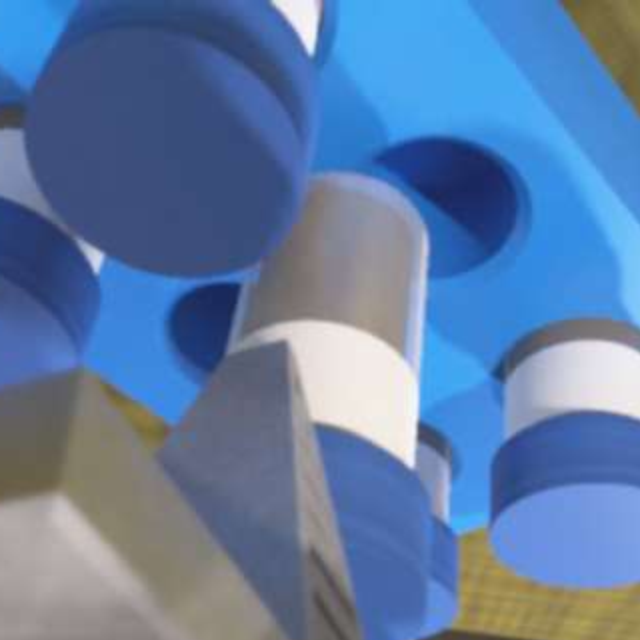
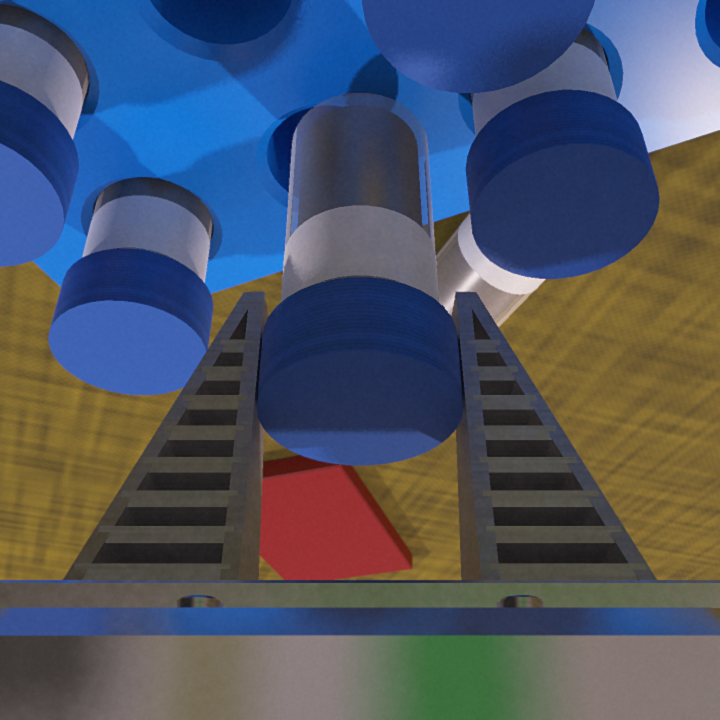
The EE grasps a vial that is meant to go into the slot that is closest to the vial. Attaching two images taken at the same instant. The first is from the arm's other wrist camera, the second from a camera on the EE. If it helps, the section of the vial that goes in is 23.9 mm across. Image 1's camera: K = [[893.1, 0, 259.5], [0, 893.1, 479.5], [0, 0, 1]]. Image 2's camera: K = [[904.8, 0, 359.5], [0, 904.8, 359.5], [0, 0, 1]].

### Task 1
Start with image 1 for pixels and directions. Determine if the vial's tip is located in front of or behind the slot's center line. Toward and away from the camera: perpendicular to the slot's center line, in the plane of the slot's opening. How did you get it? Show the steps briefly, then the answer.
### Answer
Image 1: tip at (340, 241), slot at (428, 223)
Image 2: tip at (359, 145), slot at (330, 165)
Let g be the gap along the axis, d the offset away from image 1's camera, and s the offset to the right in image 1
s ≈ -12.0 mm
In image 1 it looks 2.6 mm out along the axis: 0.62 g + 0.78 d + 0.06 s = 2.6
In image 2 it looks -3.6 mm out along the axis: 0.66 g - 0.22 d + 0.72 s = -3.6
Solving: g = 7.2 mm, d = -1.4 mm
So: In front

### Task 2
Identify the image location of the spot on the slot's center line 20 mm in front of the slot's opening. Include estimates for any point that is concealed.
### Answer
(421, 323)

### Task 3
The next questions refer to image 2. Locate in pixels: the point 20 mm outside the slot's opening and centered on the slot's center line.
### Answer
(328, 240)

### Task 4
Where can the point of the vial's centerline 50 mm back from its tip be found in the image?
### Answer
(359, 374)

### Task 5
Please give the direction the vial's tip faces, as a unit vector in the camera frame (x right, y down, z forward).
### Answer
[0.00, -0.80, 0.60]

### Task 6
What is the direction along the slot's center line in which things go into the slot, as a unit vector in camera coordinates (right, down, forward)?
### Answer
[0.00, -0.80, 0.60]

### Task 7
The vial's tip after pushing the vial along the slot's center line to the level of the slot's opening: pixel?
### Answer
(359, 119)

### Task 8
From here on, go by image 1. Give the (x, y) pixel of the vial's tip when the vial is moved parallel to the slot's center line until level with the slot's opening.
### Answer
(346, 207)
